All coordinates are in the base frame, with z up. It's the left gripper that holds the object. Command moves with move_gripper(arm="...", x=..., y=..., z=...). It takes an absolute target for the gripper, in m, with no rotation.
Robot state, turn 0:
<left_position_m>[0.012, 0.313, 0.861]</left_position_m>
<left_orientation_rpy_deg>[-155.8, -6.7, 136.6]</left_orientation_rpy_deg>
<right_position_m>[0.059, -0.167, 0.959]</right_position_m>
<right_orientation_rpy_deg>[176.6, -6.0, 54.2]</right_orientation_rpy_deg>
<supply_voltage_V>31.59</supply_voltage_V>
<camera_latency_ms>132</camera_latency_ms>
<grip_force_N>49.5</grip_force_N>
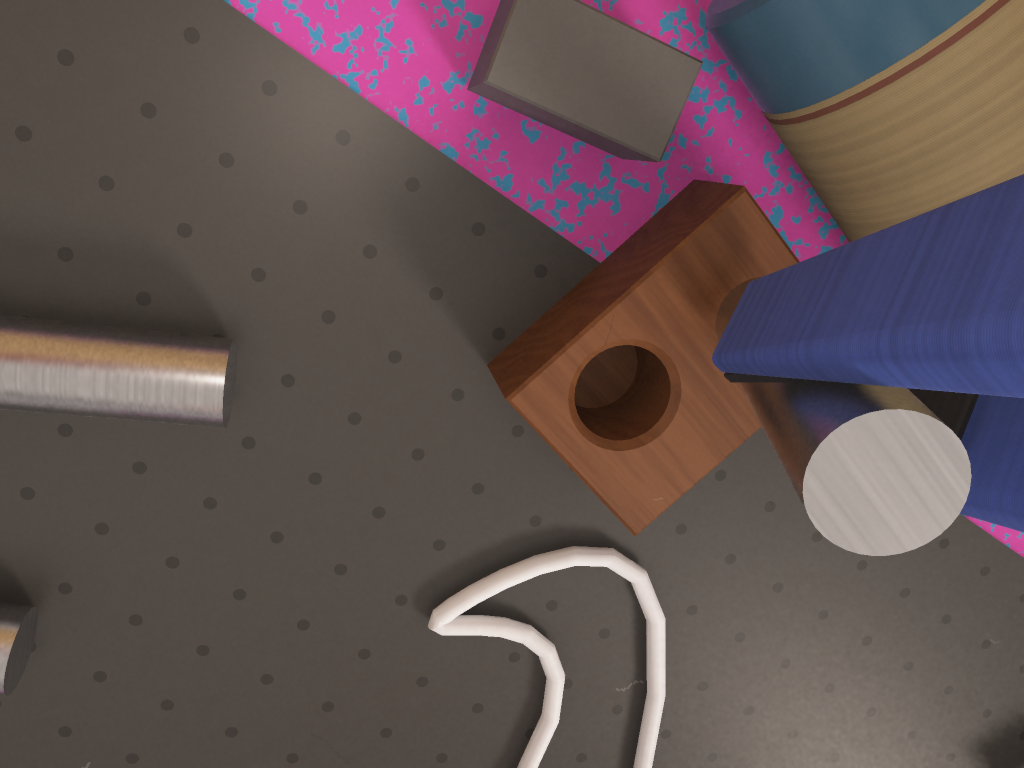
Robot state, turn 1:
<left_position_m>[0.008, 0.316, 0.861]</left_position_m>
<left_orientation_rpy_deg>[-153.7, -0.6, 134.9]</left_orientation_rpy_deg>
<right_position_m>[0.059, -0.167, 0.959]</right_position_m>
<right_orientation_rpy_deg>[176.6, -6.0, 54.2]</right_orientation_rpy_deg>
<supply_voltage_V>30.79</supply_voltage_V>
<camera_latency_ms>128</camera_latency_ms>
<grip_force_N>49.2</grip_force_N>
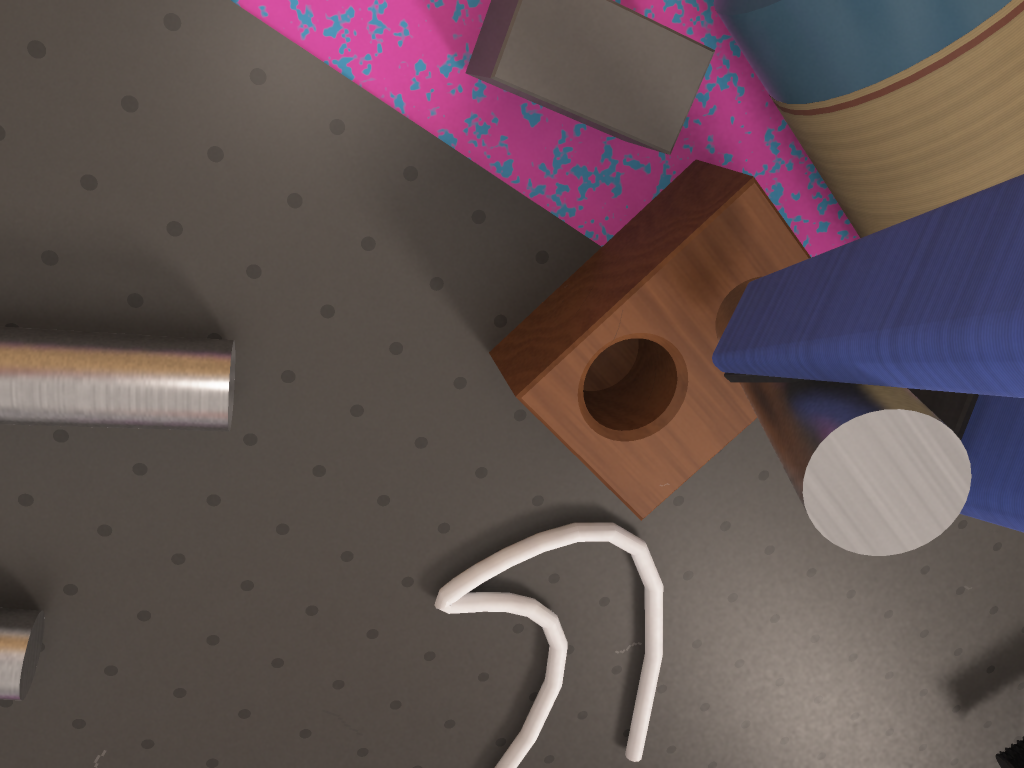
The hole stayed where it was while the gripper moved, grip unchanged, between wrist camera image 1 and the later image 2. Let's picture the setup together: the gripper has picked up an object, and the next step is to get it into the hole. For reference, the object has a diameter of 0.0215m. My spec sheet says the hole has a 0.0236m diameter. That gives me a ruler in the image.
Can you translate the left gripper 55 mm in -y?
move_gripper(arm="left", x=0.008, y=0.261, z=0.861)

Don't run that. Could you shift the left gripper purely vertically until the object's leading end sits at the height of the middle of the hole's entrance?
move_gripper(arm="left", x=0.008, y=0.316, z=0.851)

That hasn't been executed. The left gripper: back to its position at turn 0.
move_gripper(arm="left", x=0.012, y=0.313, z=0.861)

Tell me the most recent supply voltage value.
30.79 V
